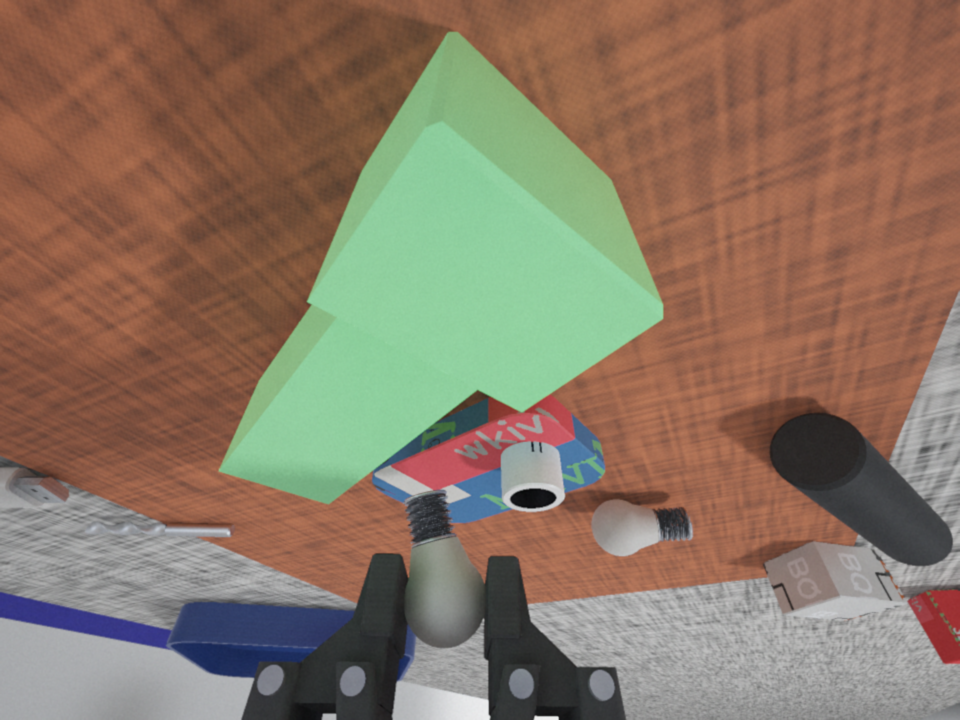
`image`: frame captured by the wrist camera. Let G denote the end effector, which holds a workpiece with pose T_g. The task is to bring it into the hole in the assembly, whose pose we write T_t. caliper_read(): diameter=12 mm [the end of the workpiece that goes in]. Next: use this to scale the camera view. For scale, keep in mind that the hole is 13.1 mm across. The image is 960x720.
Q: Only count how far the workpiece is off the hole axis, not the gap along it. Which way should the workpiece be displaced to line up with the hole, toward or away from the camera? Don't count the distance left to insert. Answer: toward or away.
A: away
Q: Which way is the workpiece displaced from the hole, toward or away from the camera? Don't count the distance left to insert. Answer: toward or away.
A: toward
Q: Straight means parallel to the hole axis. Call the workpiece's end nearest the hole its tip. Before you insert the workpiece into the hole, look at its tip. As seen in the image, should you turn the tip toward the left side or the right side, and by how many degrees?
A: The right side, 15 degrees
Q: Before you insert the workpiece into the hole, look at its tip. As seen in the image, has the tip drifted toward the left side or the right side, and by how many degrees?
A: The left side, 15 degrees
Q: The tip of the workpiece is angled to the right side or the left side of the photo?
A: It is angled to the left side.
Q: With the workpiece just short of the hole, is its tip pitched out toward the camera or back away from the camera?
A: Out toward the camera
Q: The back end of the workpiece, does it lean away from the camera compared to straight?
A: Yes
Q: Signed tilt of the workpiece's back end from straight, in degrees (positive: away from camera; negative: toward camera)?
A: +17°
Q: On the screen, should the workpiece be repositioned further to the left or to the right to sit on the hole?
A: It should be repositioned further to the right.
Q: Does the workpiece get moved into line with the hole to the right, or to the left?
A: right
